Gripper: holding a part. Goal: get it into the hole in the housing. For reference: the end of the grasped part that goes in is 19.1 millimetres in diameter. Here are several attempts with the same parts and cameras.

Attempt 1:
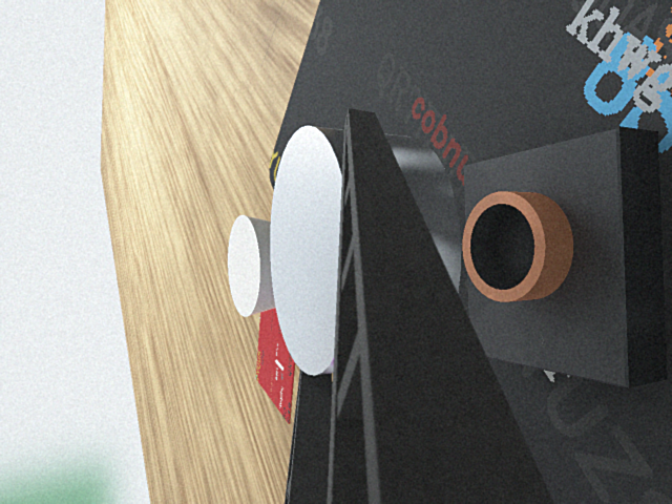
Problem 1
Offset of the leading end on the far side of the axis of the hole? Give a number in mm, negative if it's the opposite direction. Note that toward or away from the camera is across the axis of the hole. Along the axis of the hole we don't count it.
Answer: 0.0
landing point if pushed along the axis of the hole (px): [500, 246]
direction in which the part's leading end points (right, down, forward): [0.88, -0.02, 0.47]

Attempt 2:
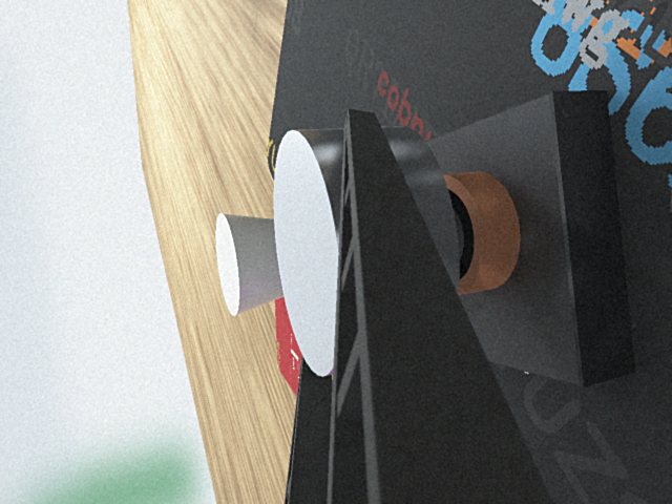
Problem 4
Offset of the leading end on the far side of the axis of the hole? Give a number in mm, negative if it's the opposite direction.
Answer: 0.0
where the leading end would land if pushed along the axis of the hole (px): [444, 235]
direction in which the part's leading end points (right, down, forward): [0.92, -0.12, 0.38]

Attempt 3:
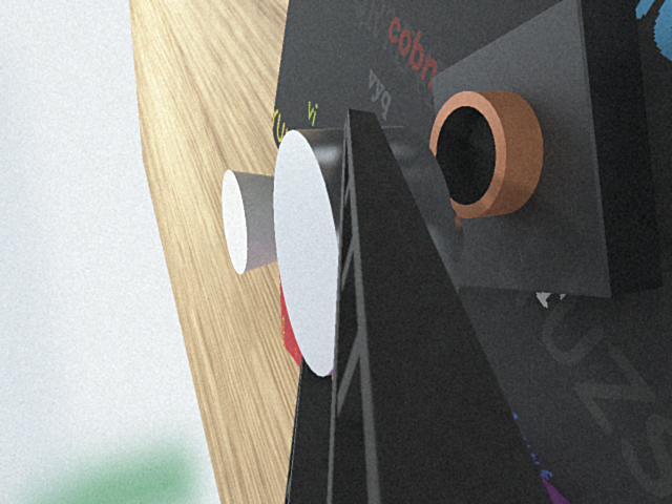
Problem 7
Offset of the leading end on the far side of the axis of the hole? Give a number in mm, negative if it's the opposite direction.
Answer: 3.4
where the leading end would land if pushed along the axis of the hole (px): [459, 233]
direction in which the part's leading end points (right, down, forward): [0.92, -0.12, 0.38]
